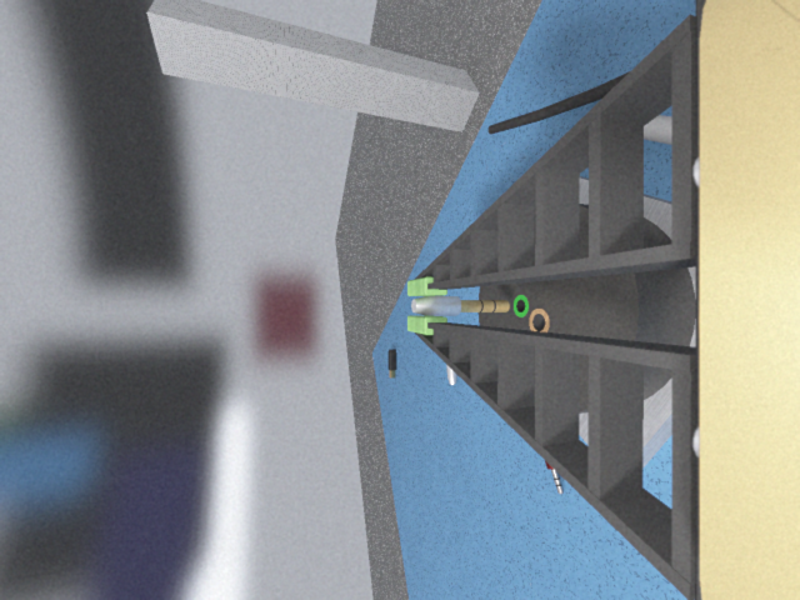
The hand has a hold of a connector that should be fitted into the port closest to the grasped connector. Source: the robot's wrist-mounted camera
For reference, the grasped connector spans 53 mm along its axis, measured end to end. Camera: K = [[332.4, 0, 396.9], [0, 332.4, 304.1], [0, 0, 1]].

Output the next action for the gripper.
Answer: It's lined up and straight, so push it straight in.

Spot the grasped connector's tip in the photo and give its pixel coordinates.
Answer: (507, 306)

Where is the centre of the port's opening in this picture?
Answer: (520, 306)

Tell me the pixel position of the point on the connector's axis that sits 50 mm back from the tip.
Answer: (419, 305)

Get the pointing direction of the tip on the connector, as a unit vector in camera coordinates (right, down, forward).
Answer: [0.95, 0.00, 0.32]

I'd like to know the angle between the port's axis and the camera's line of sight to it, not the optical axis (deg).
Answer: 51°

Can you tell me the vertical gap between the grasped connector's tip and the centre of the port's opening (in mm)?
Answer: 8.5 mm

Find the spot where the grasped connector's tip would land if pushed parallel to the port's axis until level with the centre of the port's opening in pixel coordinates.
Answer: (520, 306)

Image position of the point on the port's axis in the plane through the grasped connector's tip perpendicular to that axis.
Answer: (507, 306)

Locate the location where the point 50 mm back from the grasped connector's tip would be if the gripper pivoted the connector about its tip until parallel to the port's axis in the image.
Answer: (419, 305)

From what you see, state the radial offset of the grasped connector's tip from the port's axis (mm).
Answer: 0.2 mm
